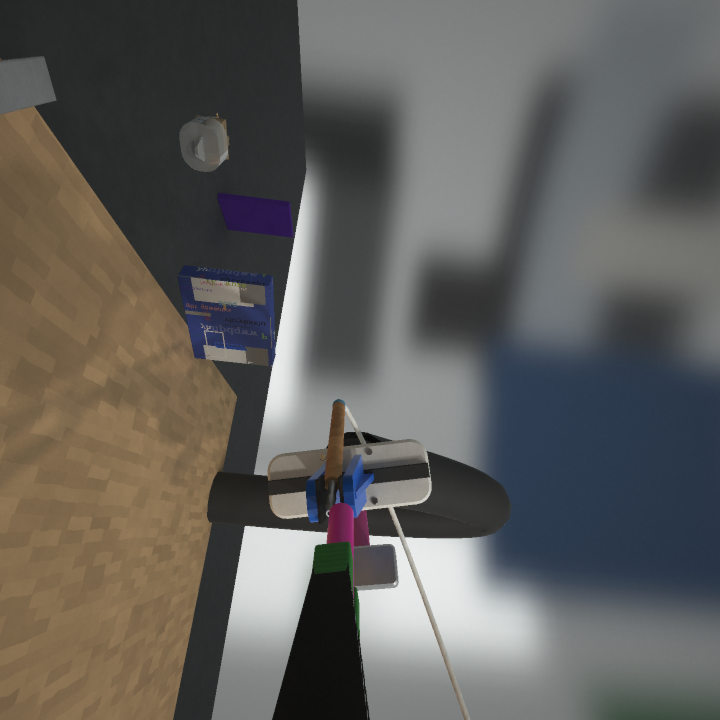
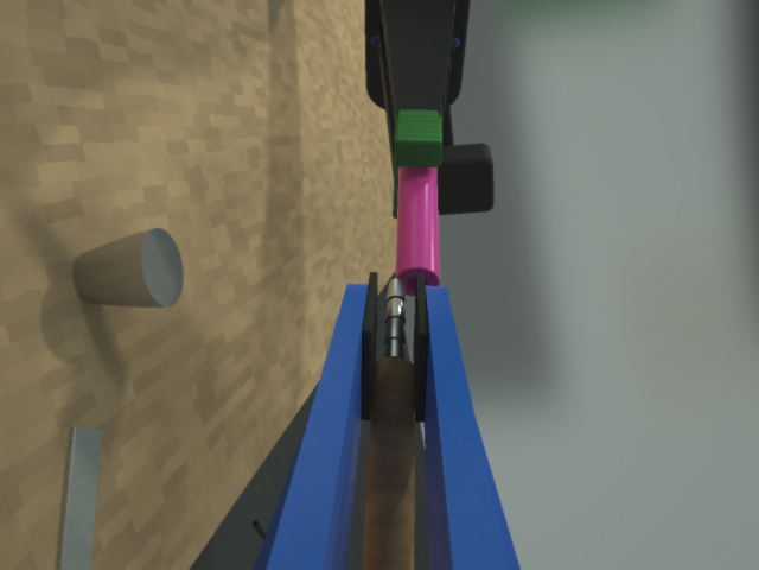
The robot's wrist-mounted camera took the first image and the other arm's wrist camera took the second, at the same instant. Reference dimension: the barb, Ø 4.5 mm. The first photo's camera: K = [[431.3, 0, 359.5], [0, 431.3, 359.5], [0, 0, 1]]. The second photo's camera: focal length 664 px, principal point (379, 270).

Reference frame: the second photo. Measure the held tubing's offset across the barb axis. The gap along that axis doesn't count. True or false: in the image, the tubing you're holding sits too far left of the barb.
False

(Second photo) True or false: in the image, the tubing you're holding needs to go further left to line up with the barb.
True
